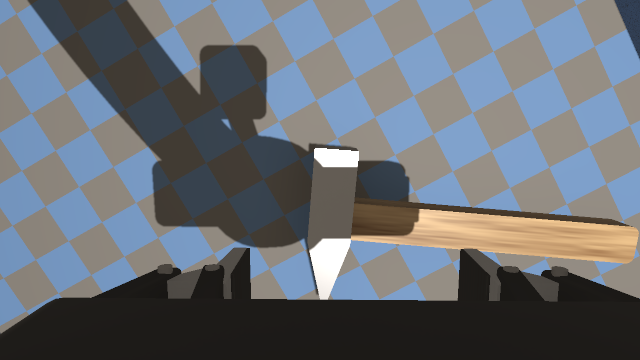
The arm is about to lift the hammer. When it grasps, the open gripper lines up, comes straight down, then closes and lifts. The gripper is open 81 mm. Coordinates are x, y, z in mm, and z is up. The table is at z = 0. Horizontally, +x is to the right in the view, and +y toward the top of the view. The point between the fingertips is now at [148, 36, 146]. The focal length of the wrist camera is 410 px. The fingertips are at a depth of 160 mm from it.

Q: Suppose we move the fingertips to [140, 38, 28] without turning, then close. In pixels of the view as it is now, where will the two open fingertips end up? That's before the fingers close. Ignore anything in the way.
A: [270, 204] and [391, 205]

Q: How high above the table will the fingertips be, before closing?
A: 28 mm

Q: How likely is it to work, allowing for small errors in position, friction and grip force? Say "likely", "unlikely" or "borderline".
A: borderline

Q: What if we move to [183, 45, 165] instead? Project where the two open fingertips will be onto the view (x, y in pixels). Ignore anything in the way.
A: [340, 269] and [581, 271]

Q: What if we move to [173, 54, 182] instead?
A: [309, 264] and [585, 265]

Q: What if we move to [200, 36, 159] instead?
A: [388, 289] and [618, 290]

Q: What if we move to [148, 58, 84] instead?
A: [271, 190] and [424, 190]

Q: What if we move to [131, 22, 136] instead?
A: [214, 297] and [407, 298]

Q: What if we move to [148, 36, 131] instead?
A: [257, 260] and [447, 261]

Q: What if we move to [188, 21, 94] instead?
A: [346, 263] and [503, 264]

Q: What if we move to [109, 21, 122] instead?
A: [175, 285] and [353, 287]
